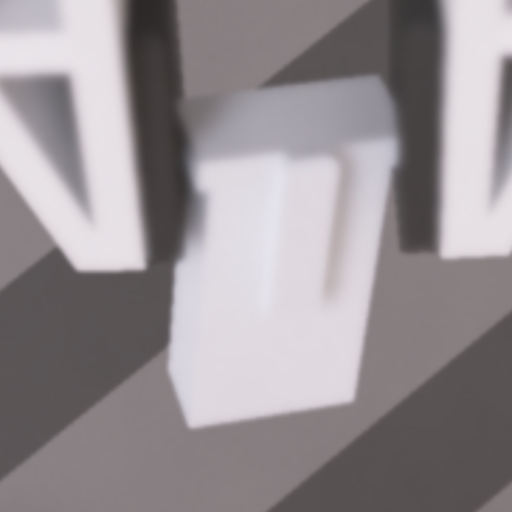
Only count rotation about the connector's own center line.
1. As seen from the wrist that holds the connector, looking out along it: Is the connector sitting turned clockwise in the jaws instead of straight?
no
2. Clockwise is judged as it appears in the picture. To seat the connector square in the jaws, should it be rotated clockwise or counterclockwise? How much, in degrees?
15° clockwise
